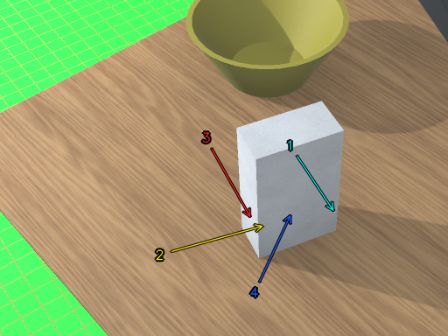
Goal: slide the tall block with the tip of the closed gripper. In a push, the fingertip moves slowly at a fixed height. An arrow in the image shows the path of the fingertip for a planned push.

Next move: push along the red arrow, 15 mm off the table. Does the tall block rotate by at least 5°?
Yes
